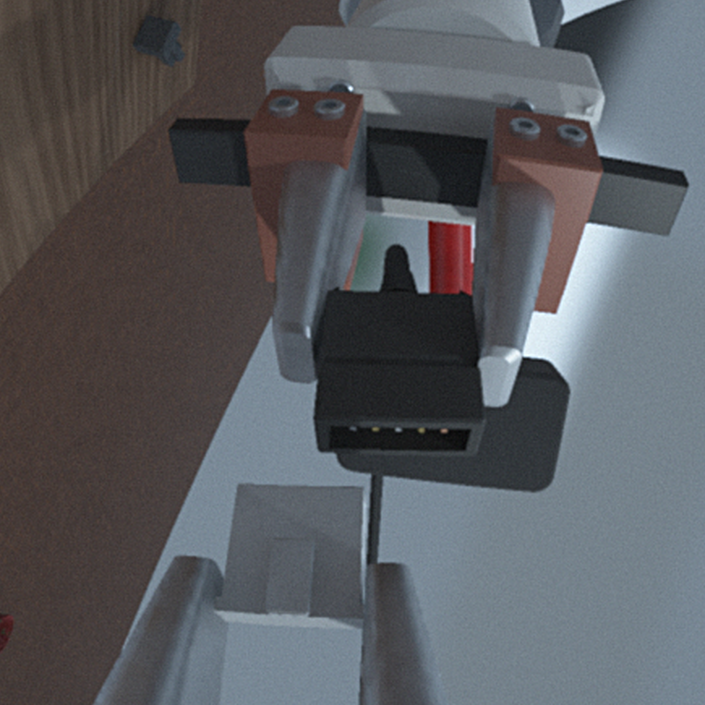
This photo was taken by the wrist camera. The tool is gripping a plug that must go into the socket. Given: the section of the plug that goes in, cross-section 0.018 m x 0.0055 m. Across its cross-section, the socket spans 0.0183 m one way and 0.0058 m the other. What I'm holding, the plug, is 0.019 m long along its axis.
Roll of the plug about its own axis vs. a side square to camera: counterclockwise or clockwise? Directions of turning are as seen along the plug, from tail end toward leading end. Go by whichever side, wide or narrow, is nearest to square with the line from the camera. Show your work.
Across its leading end, its midline runs from x=242, y=490 to x=365, y=494
Square to the camera, that would run from x=240, y=486 to x=364, y=498
So it's rolled about 10° counterclockwise
Answer: Counterclockwise

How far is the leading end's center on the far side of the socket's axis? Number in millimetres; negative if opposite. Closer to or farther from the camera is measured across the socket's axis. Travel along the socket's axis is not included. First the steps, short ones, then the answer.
Leading end at x=302, y=493, socket at x=398, y=439
Gap along the axis ≈ 2.8 mm
Pushed straight in, it lands at x=304, y=476
Its miss has a component of 41.9 px farther from the camera
Scale that way ≈ 3.46 px/mm
Offset = 41.9 / 3.46 = 12.1 mm
Answer: 12.1

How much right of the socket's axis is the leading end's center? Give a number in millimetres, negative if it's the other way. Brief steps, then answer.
Leading end at x=302, y=493, socket at x=398, y=439
Gap along the axis ≈ 2.8 mm
Pushed straight in, it lands at x=304, y=476
Its miss has a component of 92.3 px left
Scale that way ≈ 7.28 px/mm
Offset = 92.3 / 7.28 = 12.7 mm
Answer: -12.7

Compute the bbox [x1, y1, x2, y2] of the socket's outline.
[326, 425, 471, 451]

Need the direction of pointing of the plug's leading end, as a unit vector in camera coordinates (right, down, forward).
[0.01, -0.76, 0.65]

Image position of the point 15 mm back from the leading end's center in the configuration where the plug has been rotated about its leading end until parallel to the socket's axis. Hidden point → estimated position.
x=293, y=592
